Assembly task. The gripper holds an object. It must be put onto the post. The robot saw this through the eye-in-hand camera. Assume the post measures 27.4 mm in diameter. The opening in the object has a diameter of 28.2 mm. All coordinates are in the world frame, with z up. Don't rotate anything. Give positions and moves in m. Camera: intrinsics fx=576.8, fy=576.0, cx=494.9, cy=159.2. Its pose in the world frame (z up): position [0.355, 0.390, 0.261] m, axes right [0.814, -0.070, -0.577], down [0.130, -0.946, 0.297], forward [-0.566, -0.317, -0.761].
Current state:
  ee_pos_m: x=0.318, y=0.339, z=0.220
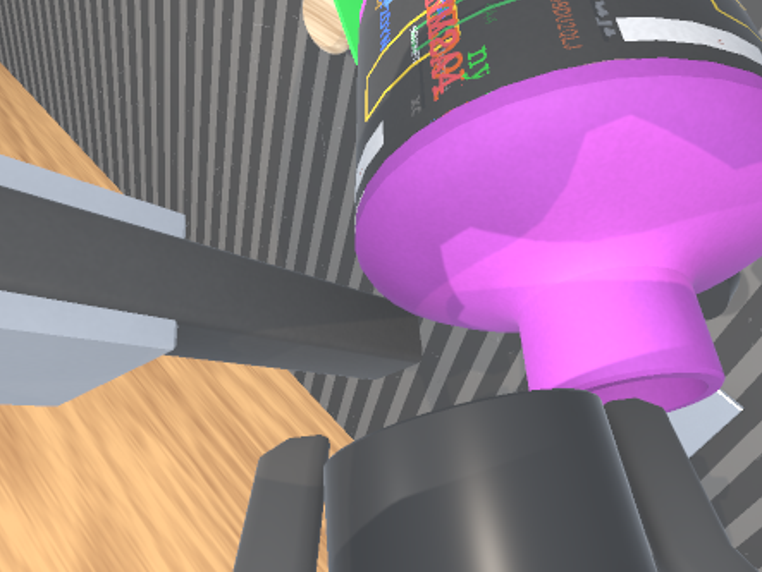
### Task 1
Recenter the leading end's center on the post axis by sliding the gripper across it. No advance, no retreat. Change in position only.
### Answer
x=0.012, y=-0.011, z=-0.021
